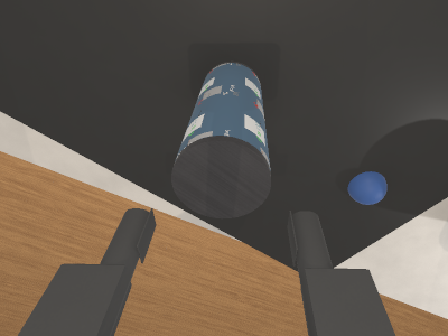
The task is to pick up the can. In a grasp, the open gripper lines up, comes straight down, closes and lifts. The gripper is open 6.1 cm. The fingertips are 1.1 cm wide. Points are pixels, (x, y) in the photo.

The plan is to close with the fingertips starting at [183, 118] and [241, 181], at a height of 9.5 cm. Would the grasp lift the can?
Yes.
